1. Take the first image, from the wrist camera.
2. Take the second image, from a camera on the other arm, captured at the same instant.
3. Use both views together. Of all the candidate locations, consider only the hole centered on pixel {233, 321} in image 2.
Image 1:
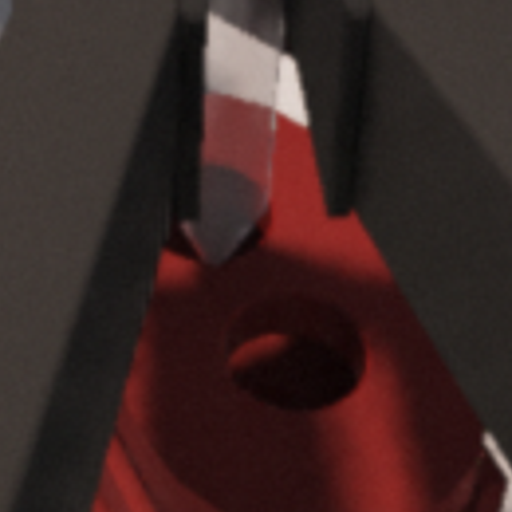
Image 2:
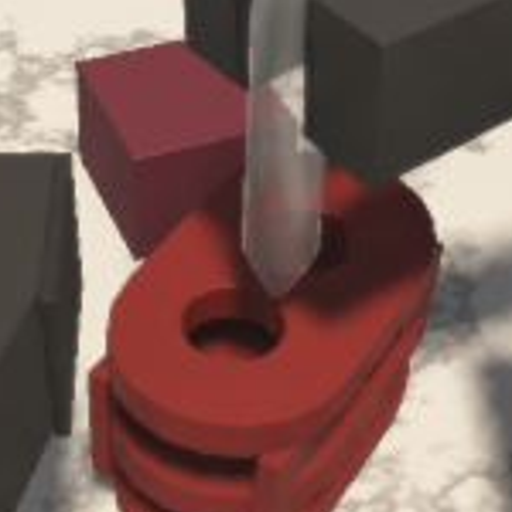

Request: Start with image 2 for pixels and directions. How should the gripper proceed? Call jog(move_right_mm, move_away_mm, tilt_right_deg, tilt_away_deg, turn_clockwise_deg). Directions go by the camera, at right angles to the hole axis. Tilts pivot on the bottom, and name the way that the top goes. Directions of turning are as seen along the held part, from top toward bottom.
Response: jog(-5.2, -4.8, 1, 1, 0)
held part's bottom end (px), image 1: (213,255)
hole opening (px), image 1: (206,208)
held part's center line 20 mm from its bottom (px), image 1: (222,105)
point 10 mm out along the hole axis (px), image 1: (210,138)
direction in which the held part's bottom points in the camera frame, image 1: [0.02, 0.78, 0.63]
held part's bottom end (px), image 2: (276,292)
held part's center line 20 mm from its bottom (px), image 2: (285,176)
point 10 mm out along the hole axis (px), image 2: (237,265)
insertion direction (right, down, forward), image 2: [-0.02, 0.72, 0.69]
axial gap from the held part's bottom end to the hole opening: 1.2 mm
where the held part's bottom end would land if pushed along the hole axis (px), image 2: (276,298)
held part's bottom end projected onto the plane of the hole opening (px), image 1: (213,263)
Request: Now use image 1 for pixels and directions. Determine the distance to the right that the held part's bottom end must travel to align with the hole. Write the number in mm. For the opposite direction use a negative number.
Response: -1.1
